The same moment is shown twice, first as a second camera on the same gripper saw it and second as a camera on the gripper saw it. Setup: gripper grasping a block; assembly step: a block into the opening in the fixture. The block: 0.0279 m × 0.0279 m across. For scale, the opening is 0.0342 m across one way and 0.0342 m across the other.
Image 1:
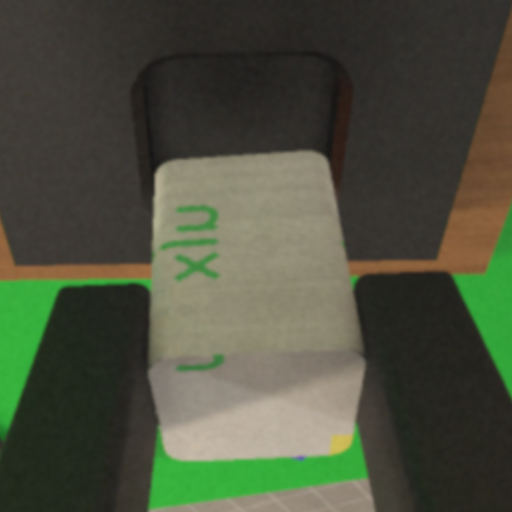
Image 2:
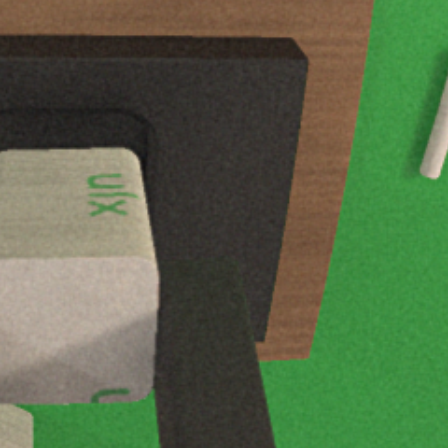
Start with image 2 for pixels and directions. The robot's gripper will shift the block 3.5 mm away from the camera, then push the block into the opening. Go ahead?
Not yet. Swing the block's rear end 3° away from the camera, pivoting on its leading end. Roll it 2° clockwise, as seen from its rear end. Then make that move, and slide it straight in.
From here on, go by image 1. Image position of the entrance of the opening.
[240, 149]
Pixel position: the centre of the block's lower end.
[243, 219]
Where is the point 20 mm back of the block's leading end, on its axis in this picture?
[249, 310]
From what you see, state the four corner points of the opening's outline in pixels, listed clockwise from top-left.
[138, 66], [345, 60], [325, 219], [154, 222]
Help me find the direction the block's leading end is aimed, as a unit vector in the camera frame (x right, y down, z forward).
[-0.01, -0.77, 0.63]
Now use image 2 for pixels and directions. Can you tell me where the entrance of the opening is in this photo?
[64, 192]
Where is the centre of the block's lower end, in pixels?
[65, 215]
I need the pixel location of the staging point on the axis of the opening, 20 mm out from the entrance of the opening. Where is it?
[66, 245]
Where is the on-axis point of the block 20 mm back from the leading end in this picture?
[65, 272]
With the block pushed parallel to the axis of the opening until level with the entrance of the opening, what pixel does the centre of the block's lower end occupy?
[64, 177]
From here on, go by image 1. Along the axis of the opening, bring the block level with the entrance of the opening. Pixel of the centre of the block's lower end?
[241, 165]
